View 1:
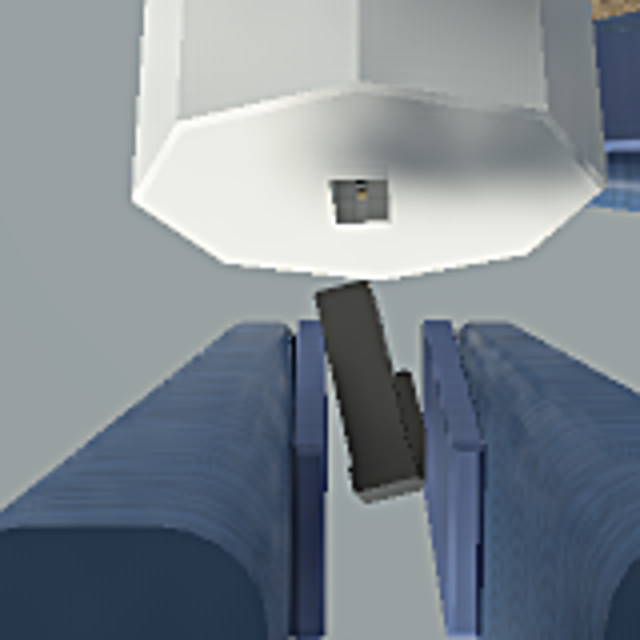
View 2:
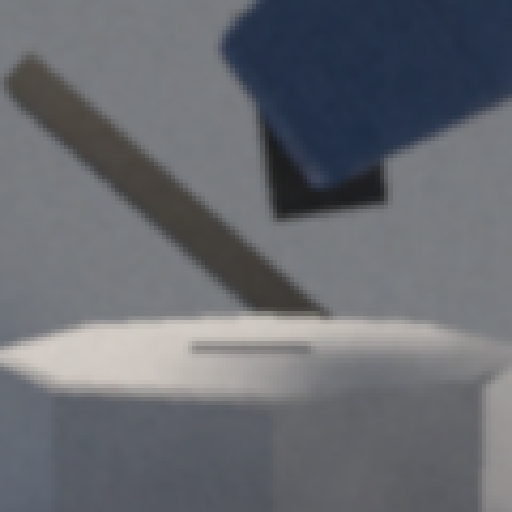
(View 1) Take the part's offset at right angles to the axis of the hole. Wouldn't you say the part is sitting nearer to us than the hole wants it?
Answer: Yes
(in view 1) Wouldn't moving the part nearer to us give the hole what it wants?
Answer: No
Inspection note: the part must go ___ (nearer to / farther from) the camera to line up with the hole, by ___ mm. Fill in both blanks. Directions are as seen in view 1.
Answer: Farther from, 5.9 mm
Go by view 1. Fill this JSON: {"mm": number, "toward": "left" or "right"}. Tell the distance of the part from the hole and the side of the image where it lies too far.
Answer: {"mm": 1.3, "toward": "left"}
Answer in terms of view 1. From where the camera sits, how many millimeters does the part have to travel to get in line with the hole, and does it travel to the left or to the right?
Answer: 1.3 mm, to the right
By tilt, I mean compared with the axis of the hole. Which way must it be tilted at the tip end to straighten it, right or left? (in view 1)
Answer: right
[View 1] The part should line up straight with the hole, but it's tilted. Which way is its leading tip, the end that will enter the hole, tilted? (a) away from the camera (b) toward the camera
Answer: b
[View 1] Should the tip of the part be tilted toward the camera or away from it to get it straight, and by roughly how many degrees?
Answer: Away from the camera, 8°
